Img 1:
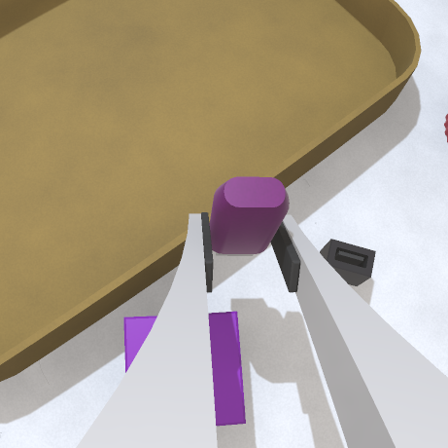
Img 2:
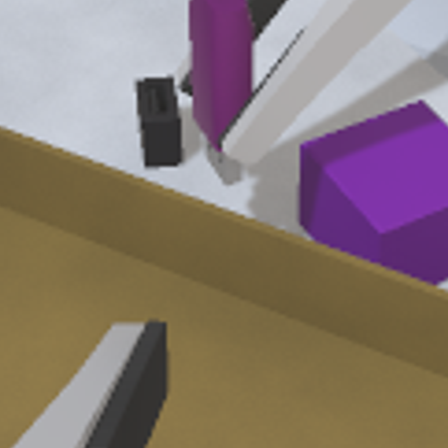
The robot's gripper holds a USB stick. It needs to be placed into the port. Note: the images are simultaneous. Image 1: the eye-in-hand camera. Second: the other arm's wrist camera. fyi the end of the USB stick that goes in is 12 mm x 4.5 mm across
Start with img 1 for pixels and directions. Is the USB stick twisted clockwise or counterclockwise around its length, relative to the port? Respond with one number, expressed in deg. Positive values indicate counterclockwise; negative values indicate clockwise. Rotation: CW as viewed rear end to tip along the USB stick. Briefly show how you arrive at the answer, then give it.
Across its tip, its midline runs from (216, 249) to (252, 249)
Matched to the port, that would run from (216, 244) to (252, 254)
So it's rolled about 16° counterclockwise
So: 16

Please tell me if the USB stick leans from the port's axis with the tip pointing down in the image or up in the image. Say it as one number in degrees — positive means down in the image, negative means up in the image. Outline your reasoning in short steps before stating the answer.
Tip at (234, 249)
30 mm back along its center line: (245, 219)
If it were straight, that would be at (245, 219)
The difference has a component of 0.0 px down in the image
At about 3.53 px/mm, that's 0.0 / 3.53 = 0.0 mm
Its rear end leans asin(0.0 / 30) = 0° that way
So: 0

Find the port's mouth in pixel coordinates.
(351, 257)

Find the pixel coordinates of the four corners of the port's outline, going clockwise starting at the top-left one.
(336, 246), (368, 255), (366, 268), (334, 259)

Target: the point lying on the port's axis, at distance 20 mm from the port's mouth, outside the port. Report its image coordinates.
(370, 241)

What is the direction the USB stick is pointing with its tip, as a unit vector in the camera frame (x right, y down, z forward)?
[0.00, 0.41, 0.91]

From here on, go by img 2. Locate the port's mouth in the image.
(157, 97)

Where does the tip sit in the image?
(224, 168)

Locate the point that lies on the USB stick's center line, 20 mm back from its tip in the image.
(222, 102)

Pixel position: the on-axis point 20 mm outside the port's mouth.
(153, 34)

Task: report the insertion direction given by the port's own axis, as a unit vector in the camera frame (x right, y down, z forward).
[-0.07, 0.72, 0.69]

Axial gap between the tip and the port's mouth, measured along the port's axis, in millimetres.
10.5 mm

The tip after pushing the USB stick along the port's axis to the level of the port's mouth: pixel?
(224, 201)

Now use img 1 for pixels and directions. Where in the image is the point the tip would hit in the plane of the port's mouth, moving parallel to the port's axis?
(231, 257)
